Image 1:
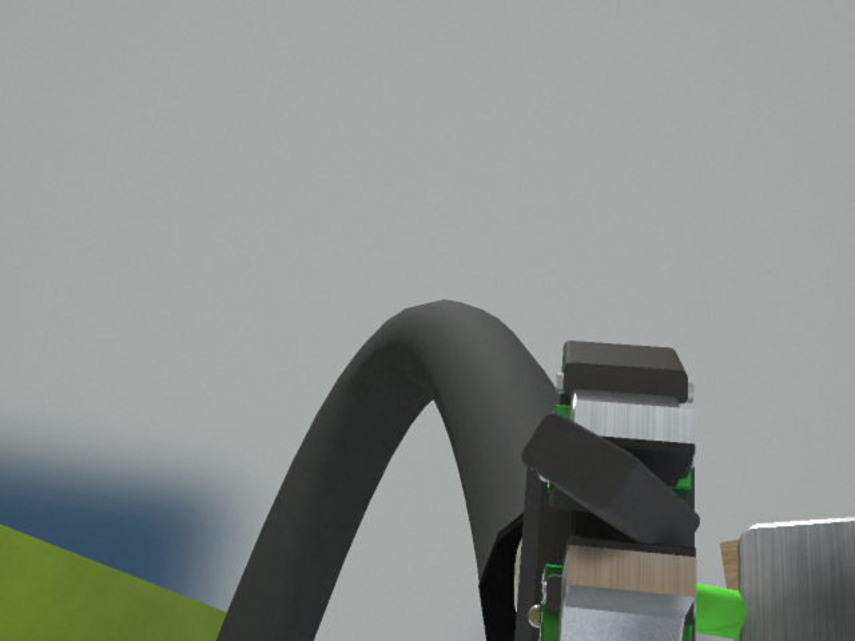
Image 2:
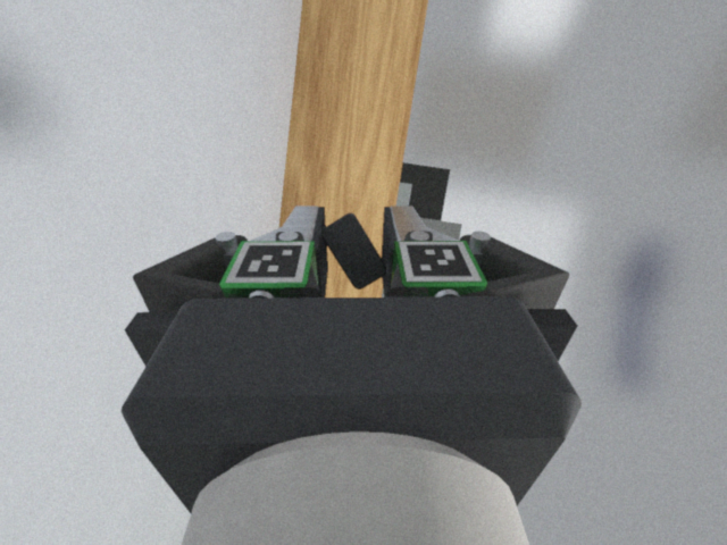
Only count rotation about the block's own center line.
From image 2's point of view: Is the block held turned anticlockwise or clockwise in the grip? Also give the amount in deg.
anticlockwise, 32°

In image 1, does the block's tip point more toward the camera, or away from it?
toward

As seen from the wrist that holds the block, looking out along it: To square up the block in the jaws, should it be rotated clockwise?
yes

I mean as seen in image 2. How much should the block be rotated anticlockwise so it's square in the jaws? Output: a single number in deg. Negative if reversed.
-32
